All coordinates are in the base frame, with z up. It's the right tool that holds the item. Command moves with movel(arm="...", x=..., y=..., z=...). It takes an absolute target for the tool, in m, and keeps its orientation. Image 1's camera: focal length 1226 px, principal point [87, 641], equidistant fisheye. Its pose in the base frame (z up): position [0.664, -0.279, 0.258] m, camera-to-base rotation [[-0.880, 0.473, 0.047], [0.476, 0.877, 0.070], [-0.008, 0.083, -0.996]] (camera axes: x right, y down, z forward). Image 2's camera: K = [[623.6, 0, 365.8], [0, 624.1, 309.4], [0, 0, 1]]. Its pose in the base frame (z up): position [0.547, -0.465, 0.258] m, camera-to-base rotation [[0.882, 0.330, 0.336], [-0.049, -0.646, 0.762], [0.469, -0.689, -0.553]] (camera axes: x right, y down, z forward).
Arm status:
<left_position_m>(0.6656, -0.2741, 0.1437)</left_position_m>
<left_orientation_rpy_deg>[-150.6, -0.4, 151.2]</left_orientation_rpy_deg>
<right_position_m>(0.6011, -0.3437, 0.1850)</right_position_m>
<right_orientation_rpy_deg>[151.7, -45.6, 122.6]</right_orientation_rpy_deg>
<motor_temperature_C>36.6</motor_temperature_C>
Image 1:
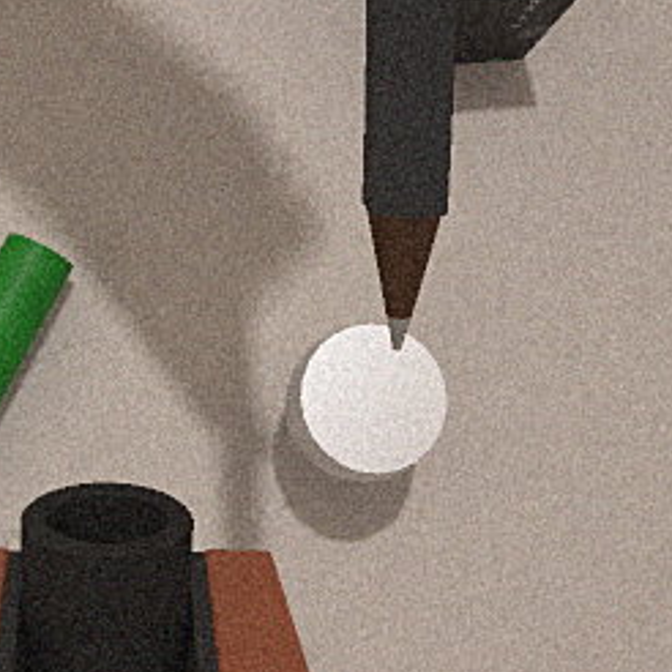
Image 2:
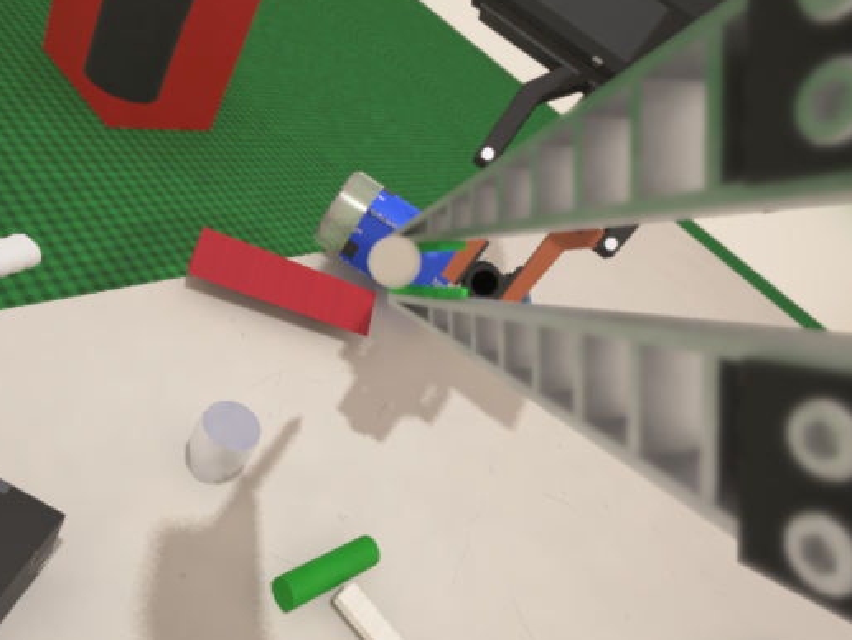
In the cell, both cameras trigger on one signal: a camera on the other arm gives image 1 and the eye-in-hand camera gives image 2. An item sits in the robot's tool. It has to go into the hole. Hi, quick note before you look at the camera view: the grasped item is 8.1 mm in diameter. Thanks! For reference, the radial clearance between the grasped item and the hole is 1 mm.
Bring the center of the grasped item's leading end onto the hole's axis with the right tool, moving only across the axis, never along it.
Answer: movel(arm="right", x=0.6284, y=-0.3507, z=0.1995)
